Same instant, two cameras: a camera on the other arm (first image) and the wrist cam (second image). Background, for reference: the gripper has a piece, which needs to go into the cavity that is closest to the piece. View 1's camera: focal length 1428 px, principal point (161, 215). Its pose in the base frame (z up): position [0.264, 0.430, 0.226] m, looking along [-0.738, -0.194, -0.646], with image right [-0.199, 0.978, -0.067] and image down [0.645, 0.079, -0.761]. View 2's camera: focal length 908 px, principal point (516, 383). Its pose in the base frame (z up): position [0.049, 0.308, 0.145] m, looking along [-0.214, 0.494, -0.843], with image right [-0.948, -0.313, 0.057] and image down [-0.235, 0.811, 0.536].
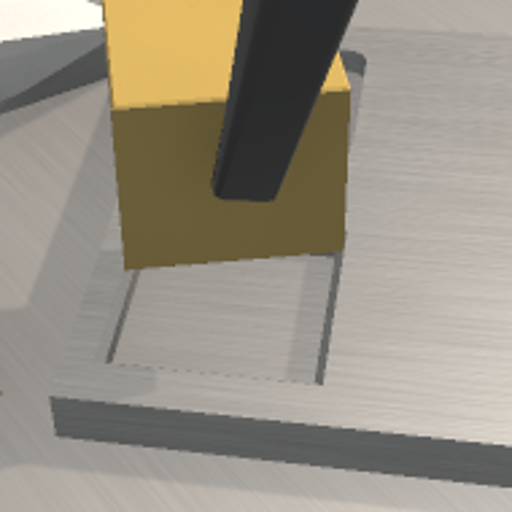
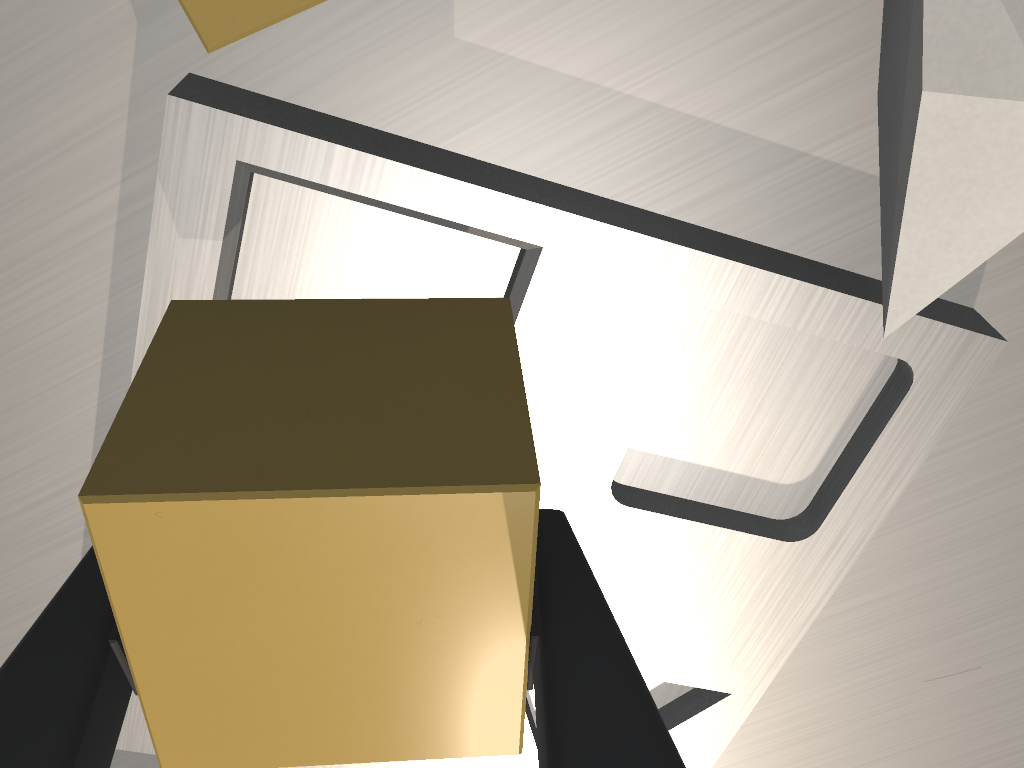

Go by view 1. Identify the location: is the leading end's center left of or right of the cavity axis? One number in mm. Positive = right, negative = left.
0
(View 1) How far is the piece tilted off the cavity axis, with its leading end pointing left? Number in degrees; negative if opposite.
1
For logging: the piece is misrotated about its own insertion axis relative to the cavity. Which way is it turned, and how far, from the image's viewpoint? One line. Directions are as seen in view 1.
counterclockwise 16 degrees
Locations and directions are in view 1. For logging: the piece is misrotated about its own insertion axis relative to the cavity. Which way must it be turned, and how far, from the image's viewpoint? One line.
clockwise 16 degrees
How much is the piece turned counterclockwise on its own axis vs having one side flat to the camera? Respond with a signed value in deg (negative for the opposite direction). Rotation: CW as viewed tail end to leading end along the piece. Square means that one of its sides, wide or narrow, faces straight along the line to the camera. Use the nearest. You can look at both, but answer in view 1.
6
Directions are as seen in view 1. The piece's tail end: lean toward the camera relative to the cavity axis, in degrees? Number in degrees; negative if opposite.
-2
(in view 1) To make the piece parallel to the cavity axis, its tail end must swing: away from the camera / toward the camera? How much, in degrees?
2° toward
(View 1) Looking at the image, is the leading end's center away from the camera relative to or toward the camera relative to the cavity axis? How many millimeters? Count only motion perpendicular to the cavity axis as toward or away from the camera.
1 mm away
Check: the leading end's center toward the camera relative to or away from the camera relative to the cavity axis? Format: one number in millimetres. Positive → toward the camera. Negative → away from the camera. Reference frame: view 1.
-1
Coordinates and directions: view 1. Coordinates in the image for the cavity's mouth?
(225, 293)
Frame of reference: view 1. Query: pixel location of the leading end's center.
(222, 195)
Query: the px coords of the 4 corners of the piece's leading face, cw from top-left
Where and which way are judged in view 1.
(115, 145), (306, 129), (340, 251), (127, 270)
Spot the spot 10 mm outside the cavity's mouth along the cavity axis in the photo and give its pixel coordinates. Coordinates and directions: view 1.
(223, 259)
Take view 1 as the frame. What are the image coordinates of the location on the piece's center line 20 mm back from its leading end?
(220, 115)
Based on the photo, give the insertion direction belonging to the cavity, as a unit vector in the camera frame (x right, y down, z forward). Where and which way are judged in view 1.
[0.07, 0.76, 0.65]
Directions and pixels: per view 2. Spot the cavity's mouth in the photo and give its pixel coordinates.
(359, 336)
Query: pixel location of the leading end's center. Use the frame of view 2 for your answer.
(353, 430)
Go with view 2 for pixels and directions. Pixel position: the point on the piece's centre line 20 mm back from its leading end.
(343, 527)
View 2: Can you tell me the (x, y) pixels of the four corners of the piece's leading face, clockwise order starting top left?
(177, 301), (505, 299), (497, 534), (223, 543)
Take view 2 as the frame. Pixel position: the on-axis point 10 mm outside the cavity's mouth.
(354, 367)
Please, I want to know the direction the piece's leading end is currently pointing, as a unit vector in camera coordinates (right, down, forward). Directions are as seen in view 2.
[-0.09, -0.56, 0.83]
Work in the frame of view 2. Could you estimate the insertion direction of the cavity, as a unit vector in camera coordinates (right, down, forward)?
[-0.06, -0.54, 0.84]
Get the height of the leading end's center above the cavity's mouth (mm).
26
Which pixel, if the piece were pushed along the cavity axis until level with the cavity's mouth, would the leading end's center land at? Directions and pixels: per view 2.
(368, 339)
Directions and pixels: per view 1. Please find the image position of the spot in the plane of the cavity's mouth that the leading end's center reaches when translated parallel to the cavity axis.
(226, 288)
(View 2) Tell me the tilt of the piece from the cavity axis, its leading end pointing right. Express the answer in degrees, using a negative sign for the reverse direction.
-2
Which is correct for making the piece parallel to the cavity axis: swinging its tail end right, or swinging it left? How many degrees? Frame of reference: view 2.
2° left
